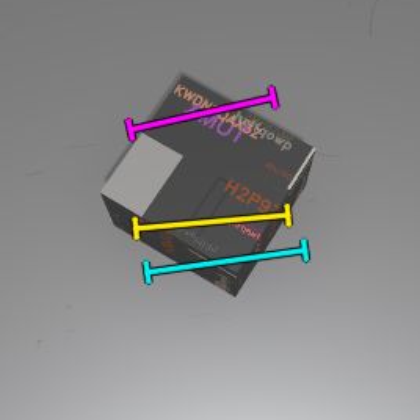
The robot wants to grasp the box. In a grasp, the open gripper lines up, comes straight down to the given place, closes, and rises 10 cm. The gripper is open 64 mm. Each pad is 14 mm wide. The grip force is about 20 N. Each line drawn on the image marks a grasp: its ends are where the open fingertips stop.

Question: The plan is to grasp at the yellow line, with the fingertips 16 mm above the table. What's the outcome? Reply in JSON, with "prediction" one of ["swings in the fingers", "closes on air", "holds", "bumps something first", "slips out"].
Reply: {"prediction": "bumps something first"}
